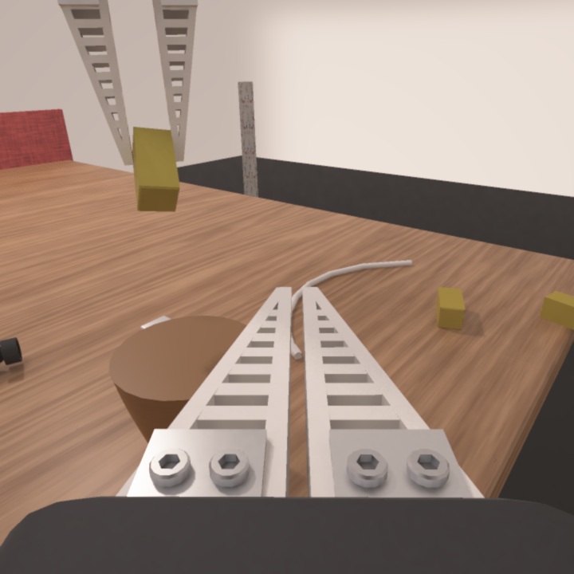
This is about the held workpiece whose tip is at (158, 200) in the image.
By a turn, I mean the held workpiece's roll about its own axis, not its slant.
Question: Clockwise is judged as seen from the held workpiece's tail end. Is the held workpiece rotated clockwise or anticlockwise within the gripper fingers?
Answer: Anticlockwise
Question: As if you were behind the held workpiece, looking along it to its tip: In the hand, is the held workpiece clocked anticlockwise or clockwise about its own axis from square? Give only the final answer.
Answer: Anticlockwise
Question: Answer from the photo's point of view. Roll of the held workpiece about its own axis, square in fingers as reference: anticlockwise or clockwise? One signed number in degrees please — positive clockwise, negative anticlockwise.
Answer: 10
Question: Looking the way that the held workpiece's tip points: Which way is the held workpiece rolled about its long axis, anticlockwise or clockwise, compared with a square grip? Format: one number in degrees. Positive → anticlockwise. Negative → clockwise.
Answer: 10
